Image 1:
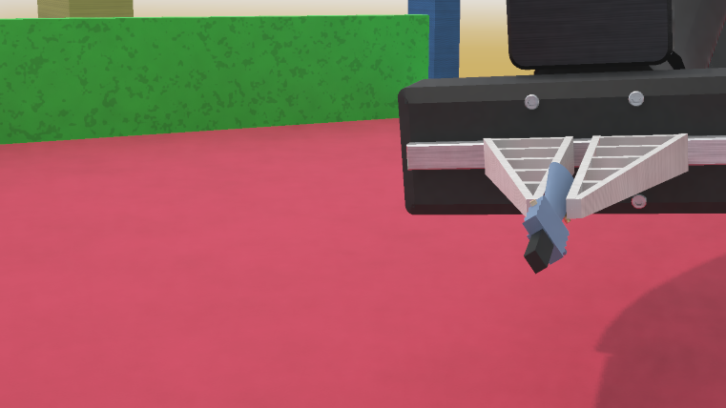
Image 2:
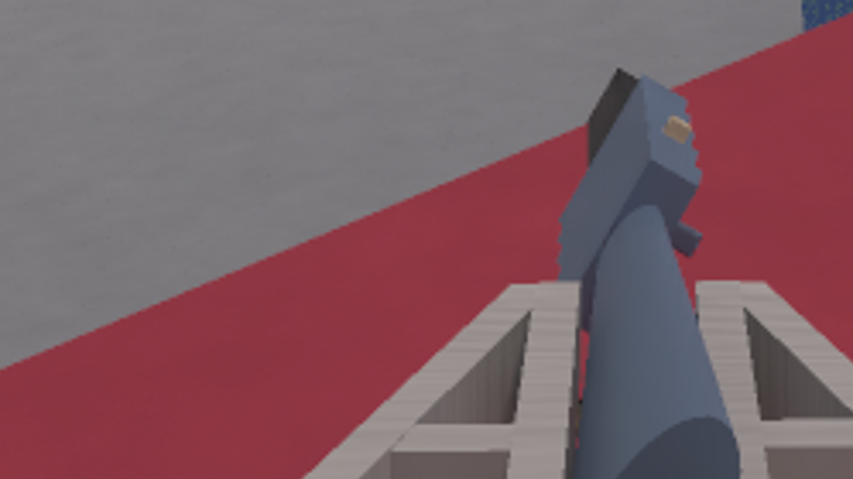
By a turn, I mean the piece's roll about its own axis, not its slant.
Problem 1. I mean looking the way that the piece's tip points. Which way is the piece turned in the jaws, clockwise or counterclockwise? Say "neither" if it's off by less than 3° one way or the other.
clockwise

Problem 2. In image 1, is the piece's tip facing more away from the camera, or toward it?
toward

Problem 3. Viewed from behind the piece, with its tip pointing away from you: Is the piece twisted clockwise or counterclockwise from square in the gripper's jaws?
clockwise
